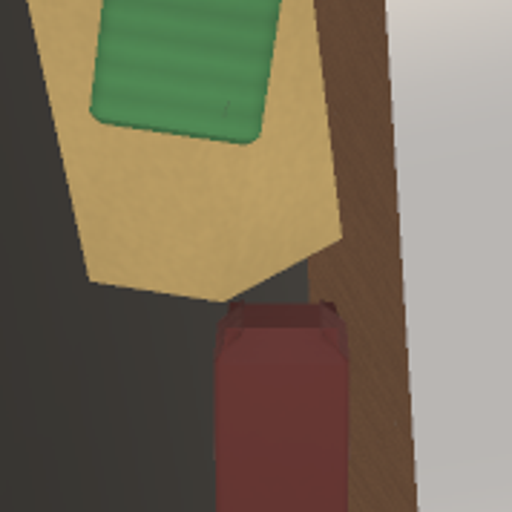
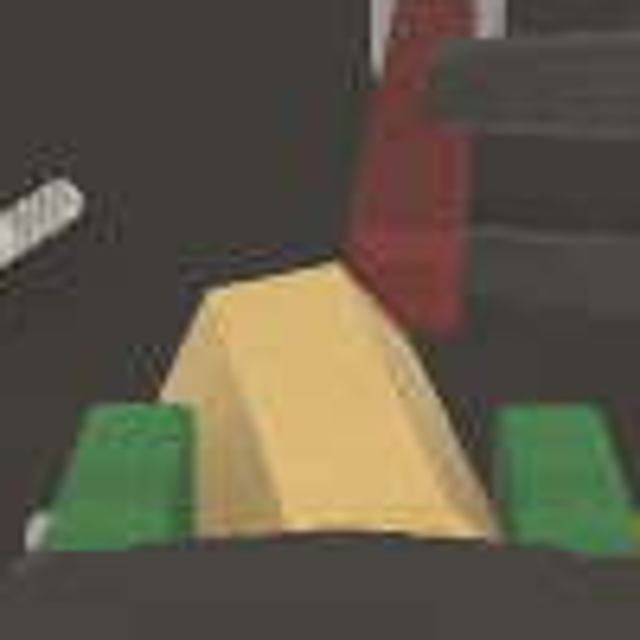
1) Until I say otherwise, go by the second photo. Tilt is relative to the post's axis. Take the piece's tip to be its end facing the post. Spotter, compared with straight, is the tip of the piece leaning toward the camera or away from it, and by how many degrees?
Toward the camera, 4°
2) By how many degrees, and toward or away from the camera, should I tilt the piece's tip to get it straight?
4 degrees, away from the camera.
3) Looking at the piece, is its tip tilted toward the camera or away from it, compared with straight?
toward
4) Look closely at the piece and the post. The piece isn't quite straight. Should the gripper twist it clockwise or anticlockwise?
clockwise
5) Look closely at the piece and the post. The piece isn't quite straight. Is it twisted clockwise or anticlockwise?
anticlockwise
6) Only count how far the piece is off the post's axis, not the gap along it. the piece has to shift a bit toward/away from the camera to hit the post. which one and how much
toward, 7 mm
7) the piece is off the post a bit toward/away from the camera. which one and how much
away, 7 mm
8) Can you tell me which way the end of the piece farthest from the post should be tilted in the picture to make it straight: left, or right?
Left
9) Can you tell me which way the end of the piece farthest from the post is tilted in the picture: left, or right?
Right
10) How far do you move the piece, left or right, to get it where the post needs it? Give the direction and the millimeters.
8 mm right
